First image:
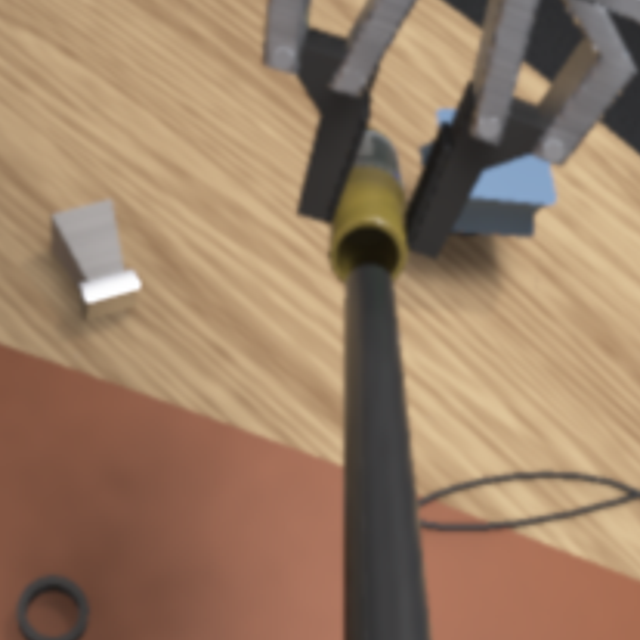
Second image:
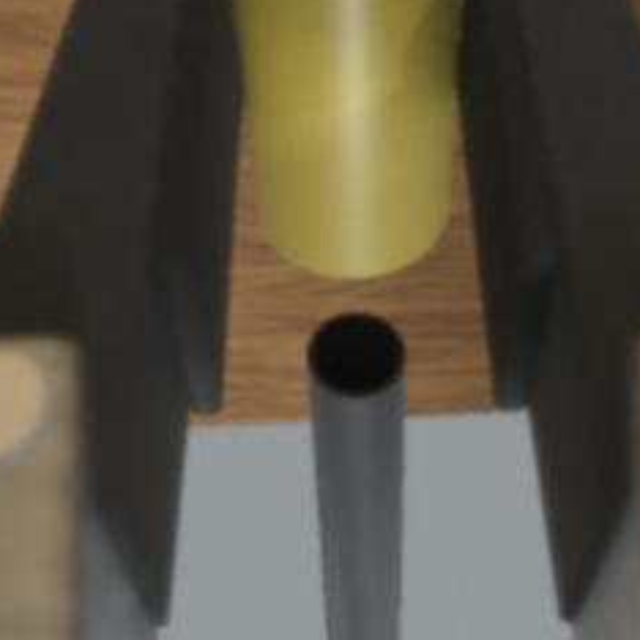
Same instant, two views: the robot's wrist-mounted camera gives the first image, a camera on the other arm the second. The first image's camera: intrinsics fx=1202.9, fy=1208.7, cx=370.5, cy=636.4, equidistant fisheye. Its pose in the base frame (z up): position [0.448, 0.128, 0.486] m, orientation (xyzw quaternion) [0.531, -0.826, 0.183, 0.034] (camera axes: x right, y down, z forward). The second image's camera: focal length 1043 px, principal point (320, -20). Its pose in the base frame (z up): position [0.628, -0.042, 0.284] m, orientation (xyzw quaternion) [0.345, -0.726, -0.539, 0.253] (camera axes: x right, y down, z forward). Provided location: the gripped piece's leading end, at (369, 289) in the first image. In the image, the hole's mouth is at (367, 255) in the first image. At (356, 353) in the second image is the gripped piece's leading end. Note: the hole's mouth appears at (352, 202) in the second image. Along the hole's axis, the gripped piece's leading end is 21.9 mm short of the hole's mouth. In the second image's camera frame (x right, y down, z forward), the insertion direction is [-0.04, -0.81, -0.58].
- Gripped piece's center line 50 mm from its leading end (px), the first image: (374, 391)
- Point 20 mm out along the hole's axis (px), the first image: (369, 285)
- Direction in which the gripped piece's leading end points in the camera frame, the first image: [-0.02, -0.58, 0.81]
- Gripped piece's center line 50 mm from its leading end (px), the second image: (362, 589)
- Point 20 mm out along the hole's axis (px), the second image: (355, 341)
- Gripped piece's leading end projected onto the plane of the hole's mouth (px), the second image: (352, 202)
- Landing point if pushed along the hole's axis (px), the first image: (367, 255)
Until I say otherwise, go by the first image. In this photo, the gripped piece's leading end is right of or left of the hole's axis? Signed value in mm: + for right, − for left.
0.0
